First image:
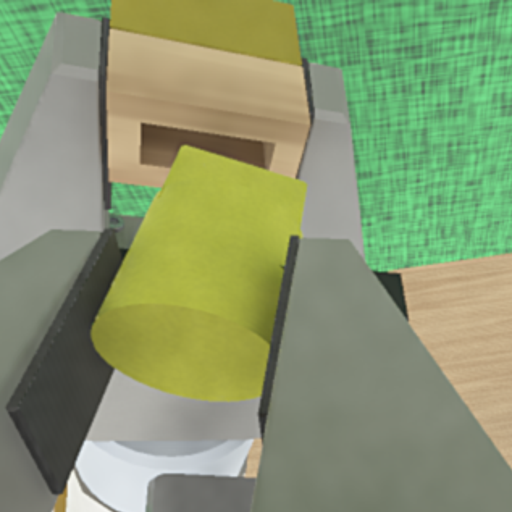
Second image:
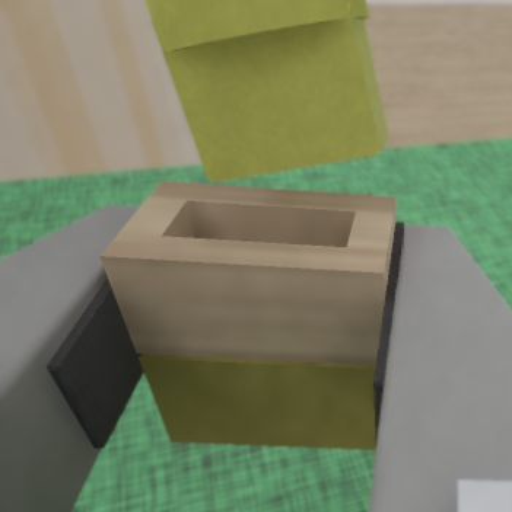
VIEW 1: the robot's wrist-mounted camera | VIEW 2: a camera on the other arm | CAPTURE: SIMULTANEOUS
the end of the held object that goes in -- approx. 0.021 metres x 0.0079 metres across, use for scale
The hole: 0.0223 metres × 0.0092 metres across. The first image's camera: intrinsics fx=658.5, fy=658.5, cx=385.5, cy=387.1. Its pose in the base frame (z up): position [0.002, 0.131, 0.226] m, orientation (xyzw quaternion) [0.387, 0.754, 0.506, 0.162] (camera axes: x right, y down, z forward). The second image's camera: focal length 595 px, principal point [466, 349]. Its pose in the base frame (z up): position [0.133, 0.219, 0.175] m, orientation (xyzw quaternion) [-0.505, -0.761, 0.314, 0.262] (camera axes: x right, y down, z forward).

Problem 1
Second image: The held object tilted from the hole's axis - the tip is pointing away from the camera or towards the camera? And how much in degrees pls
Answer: 17.7° towards
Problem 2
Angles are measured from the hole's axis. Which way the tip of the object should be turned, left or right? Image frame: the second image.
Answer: It should be turned to the left.
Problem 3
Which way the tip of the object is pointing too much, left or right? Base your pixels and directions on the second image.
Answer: It points too much to the right.
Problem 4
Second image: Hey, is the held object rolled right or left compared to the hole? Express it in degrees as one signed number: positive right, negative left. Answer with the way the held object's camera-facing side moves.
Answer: -1.1
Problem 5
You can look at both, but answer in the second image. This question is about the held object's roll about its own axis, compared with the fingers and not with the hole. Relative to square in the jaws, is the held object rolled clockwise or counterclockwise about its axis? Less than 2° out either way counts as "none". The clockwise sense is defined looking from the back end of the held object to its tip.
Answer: Clockwise
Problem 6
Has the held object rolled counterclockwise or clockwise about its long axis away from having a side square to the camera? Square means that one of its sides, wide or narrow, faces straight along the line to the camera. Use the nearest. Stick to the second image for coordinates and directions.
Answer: Clockwise
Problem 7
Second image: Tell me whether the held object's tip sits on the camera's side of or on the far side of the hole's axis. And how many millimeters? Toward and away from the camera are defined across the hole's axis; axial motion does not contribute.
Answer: 0.2 mm to the far side
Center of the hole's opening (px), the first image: [207, 153]
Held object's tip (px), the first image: [242, 183]
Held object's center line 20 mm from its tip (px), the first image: [222, 249]
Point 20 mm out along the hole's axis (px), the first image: [211, 242]
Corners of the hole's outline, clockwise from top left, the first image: [140, 122], [276, 143], [266, 181], [139, 164]
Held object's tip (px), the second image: [302, 163]
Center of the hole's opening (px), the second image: [263, 223]
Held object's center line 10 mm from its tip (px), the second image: [278, 75]
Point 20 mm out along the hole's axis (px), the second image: [237, 56]
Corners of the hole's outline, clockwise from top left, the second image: [186, 200], [355, 211], [346, 247], [161, 236]
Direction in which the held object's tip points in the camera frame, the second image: [0.16, 0.88, 0.45]
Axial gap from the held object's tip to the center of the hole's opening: 7.8 mm
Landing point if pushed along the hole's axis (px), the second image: [308, 219]
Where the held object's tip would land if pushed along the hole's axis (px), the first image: [240, 150]
